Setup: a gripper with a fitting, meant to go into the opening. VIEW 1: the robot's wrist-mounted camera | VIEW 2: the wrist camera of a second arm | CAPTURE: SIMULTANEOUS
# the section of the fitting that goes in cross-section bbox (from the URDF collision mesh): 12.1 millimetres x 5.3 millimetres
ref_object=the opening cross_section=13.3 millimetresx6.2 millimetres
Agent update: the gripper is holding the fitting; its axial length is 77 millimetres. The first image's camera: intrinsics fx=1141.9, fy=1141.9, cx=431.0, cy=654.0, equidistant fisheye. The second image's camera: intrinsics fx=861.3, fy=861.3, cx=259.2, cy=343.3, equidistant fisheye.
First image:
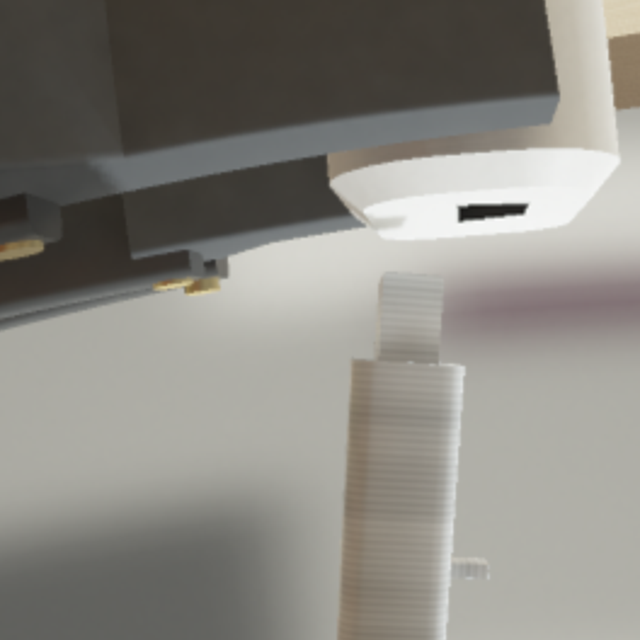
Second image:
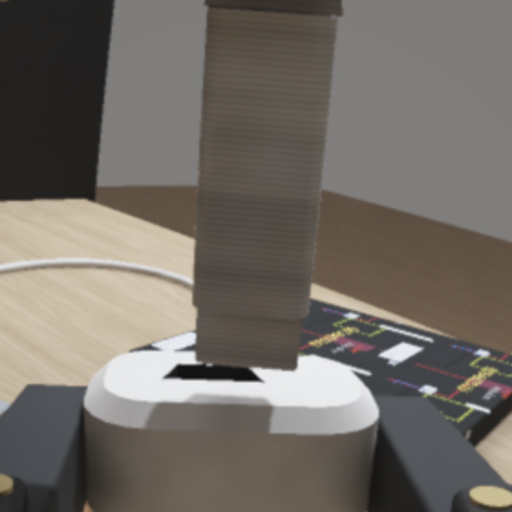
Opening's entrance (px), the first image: (492, 211)
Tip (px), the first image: (410, 276)
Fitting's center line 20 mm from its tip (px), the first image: (397, 493)
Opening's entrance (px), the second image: (213, 372)
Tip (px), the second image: (247, 357)
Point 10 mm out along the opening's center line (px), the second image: (216, 297)
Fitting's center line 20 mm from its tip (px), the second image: (259, 196)
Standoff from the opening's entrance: 5 mm
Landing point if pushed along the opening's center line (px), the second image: (244, 395)
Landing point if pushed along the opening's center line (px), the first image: (405, 224)

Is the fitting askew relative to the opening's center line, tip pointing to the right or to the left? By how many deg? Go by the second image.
Left, 1°

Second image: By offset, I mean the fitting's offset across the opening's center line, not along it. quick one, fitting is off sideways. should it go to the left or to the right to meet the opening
to the left

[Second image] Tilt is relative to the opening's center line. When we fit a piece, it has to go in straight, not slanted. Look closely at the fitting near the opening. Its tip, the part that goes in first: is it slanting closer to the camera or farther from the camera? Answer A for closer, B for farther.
B

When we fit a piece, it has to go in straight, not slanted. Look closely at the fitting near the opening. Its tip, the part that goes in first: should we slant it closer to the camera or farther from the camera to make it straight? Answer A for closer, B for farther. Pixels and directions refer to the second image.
A

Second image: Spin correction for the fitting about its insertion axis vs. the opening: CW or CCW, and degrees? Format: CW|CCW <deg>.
CCW 6

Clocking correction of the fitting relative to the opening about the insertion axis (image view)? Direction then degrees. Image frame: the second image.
CCW 6 deg

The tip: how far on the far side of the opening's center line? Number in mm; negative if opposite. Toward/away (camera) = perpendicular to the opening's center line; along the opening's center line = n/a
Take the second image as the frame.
-8

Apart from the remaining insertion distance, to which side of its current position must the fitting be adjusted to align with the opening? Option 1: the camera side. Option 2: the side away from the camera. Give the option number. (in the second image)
2
